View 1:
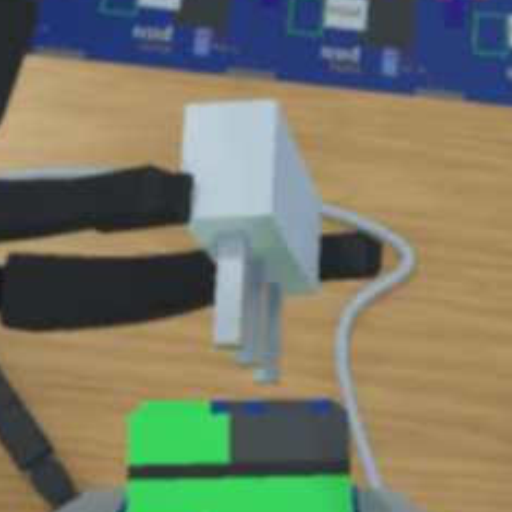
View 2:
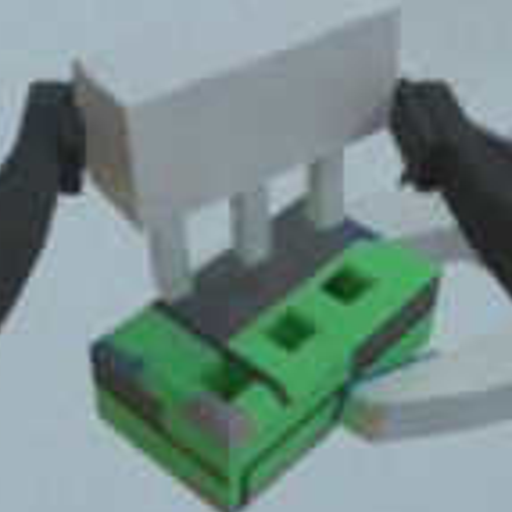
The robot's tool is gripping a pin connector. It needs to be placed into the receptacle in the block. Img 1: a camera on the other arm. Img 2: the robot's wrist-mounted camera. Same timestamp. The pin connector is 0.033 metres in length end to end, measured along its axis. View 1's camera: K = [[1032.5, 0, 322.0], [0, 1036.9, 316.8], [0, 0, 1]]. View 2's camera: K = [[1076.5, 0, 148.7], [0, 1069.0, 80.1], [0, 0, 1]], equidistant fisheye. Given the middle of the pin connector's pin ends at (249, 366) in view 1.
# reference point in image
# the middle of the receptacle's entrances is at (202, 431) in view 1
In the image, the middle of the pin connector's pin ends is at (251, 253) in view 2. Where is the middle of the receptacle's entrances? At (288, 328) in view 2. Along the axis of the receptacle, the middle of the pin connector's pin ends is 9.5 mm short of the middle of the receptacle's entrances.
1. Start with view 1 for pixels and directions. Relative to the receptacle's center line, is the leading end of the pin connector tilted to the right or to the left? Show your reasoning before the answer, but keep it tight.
Leading end at (249, 366)
30 mm back along its center line: (259, 176)
If it were straight, that would be at (247, 176)
The difference has a component of 12.3 px to the right
At about 6.45 px/mm, that's 12.3 / 6.45 = 1.9 mm
Its tail end leans asin(1.9 / 30) = 4° that way, so its leading end points to the left
=> Left
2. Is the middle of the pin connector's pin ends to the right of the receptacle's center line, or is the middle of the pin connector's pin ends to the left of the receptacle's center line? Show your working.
Leading end at (249, 366), receptacle at (202, 431)
Gap along the axis ≈ 9.5 mm
Pushed straight in, it lands at (250, 430)
Its miss has a component of 47.8 px to the right
Scale that way ≈ 6.93 px/mm
Offset = 47.8 / 6.93 = 6.9 mm
=> Right
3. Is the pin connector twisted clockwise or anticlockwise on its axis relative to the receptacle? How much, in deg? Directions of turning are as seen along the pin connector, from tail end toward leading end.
14° clockwise
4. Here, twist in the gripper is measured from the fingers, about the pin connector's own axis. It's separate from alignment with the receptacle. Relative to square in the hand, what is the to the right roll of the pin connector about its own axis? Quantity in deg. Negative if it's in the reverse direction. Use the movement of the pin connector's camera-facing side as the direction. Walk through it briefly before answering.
Across its leading end, its midline runs from (237, 366) to (261, 366)
Square in the fingers, that would run from (240, 367) to (258, 364)
So it's rolled about 30° to the right
=> 30
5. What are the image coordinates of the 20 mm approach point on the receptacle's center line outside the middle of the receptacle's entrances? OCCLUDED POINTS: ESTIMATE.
(202, 298)
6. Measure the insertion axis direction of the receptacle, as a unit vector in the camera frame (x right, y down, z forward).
[0.03, 0.96, -0.26]
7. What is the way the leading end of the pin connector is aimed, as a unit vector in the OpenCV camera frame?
[-0.03, 0.96, -0.26]
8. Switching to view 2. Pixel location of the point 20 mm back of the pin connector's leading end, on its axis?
(245, 128)
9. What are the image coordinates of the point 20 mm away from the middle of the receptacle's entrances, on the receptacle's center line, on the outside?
(294, 217)
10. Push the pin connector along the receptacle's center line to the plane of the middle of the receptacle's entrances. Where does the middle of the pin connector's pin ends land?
(250, 304)
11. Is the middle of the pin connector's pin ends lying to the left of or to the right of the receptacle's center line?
Left
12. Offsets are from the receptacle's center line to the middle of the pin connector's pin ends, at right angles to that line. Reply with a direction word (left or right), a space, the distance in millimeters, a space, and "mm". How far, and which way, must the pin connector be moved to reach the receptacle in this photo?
right 5.2 mm
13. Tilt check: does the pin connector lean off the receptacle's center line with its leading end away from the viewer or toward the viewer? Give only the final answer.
Toward
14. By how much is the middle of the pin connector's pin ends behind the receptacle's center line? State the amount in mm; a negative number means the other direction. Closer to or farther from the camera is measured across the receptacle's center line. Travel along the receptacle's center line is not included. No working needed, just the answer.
4.5
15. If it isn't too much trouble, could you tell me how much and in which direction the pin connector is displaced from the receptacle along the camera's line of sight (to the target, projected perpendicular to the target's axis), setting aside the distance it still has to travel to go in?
4.5 mm away from the camera
